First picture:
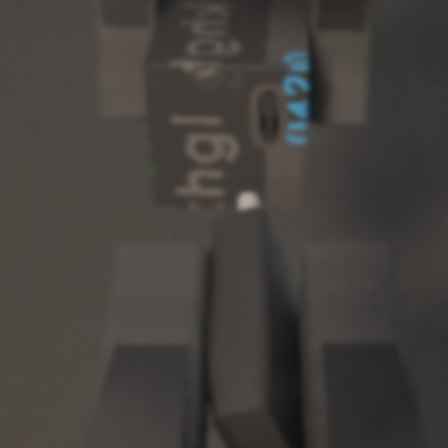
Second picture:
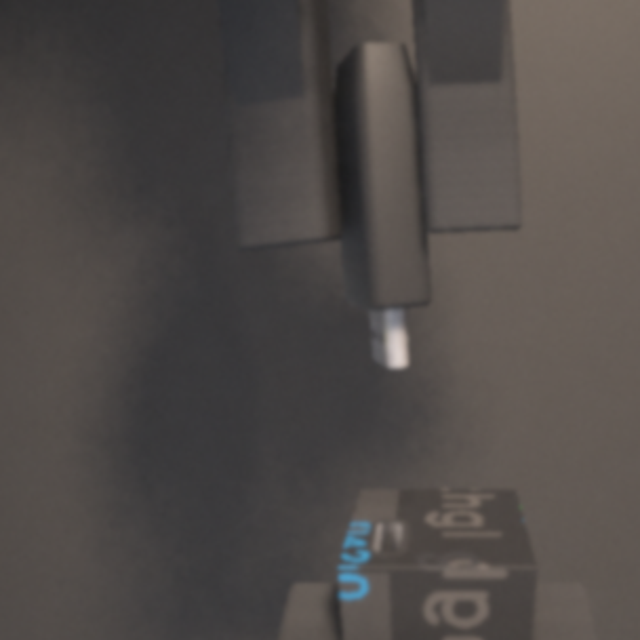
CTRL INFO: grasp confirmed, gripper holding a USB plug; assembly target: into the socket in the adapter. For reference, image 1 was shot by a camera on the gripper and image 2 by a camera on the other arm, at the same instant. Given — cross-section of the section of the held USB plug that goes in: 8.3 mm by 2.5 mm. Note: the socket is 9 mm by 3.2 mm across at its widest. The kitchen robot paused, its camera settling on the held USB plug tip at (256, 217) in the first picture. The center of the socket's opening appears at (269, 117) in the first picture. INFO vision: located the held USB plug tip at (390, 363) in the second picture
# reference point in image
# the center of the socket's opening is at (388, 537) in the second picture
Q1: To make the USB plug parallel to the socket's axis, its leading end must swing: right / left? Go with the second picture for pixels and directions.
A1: left

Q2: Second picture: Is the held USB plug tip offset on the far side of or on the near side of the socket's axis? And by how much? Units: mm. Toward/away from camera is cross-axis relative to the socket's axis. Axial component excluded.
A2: 1 mm to the far side

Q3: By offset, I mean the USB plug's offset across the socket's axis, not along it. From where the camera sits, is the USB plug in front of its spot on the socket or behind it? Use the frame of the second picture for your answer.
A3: behind

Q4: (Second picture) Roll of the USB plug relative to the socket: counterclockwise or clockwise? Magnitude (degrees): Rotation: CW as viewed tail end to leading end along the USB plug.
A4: 20° counterclockwise

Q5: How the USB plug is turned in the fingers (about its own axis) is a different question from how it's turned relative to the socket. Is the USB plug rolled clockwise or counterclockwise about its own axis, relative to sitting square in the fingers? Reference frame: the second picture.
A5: counterclockwise

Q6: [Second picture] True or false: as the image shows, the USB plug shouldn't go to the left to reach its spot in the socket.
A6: False

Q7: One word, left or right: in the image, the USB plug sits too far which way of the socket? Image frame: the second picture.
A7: right

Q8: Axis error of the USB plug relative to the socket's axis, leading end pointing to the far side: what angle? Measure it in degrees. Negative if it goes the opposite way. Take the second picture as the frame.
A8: 0
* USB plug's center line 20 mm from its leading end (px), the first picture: (257, 332)
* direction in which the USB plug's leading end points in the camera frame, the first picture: [0.00, -0.57, 0.82]
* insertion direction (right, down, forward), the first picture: [0.06, -0.57, 0.82]
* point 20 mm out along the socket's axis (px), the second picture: (383, 378)
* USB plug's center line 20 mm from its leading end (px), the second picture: (378, 190)
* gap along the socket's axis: 21 mm
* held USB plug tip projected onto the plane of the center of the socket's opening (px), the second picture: (394, 532)
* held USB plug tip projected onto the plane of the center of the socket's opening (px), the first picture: (264, 124)

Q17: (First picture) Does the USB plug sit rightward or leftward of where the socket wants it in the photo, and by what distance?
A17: Leftward, 1 mm

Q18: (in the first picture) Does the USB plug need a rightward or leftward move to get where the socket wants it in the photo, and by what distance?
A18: Rightward, 1 mm

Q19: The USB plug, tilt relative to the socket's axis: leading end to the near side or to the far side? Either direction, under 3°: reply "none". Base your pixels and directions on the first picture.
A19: none
